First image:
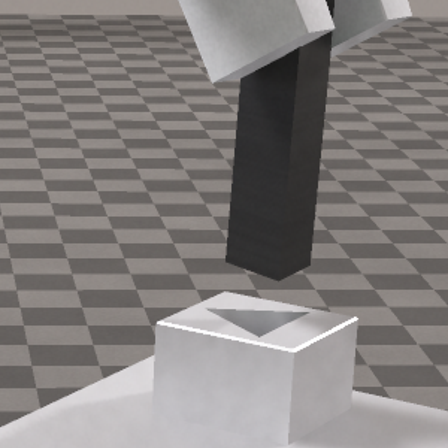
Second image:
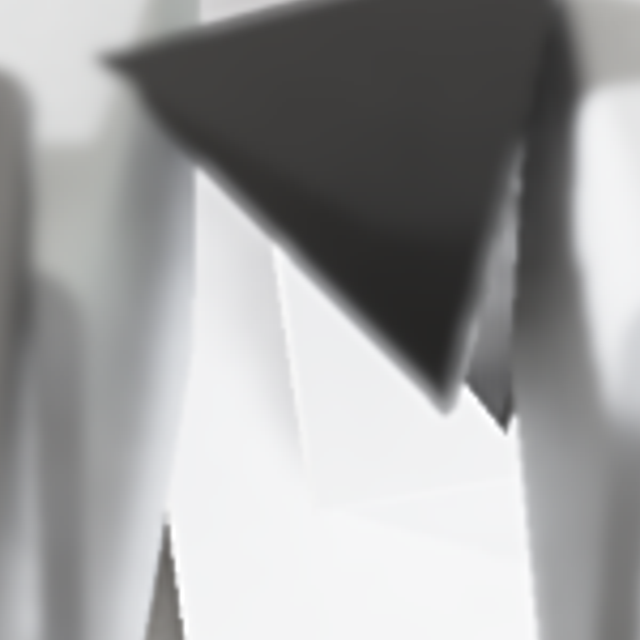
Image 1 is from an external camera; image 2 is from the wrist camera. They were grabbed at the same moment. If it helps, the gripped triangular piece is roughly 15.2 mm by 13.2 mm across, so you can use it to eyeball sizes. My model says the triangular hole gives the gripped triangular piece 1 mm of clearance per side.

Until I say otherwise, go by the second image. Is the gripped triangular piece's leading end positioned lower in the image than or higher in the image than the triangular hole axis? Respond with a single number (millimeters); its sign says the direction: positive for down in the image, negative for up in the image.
1
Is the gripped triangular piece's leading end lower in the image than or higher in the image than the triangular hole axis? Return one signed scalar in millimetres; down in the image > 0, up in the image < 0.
1
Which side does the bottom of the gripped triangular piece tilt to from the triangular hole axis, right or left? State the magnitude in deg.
3° right
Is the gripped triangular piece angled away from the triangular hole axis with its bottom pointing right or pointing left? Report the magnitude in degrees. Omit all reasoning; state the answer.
3° right
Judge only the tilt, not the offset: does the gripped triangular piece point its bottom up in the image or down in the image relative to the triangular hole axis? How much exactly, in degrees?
0°
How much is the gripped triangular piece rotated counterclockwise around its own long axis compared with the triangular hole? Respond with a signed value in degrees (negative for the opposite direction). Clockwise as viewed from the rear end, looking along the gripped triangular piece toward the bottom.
6
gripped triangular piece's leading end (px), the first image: [271, 269]
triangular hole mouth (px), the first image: [257, 319]
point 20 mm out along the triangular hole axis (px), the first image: [264, 207]
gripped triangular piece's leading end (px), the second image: [417, 257]
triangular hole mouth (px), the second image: [477, 256]
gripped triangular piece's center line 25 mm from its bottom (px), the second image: [405, 226]
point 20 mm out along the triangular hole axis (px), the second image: [497, 232]
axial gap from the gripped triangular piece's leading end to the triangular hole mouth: 8 mm
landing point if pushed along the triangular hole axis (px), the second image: [413, 266]
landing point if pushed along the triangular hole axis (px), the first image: [268, 314]
